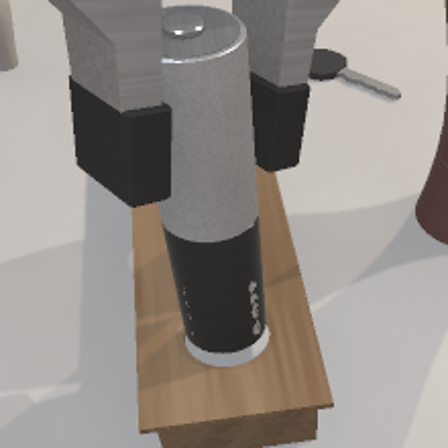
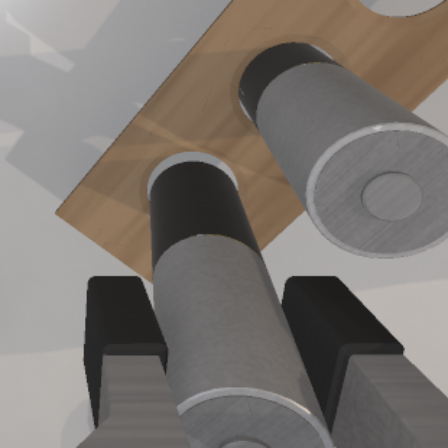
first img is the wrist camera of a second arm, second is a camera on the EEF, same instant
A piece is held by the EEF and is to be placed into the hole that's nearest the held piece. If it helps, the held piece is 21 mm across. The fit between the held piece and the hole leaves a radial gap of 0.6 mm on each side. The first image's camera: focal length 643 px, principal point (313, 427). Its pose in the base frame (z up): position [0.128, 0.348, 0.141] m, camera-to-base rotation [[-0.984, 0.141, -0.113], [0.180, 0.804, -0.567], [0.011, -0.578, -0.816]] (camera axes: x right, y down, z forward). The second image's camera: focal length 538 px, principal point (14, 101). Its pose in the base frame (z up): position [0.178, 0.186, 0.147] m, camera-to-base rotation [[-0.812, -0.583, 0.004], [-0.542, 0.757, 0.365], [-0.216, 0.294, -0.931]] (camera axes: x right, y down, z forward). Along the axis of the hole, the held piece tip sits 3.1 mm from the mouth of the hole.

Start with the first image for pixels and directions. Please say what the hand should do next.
It's lined up and straight, so guide it straight in.
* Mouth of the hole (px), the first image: (226, 332)
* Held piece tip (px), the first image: (225, 324)
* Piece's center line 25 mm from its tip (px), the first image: (214, 245)
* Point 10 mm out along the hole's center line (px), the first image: (222, 304)
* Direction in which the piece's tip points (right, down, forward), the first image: [-0.01, 0.58, 0.82]
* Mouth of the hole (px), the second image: (192, 193)
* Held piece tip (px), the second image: (192, 199)
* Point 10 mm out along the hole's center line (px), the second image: (196, 212)
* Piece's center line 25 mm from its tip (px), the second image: (204, 256)
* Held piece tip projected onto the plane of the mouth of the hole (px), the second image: (191, 193)
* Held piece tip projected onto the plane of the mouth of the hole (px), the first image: (226, 332)
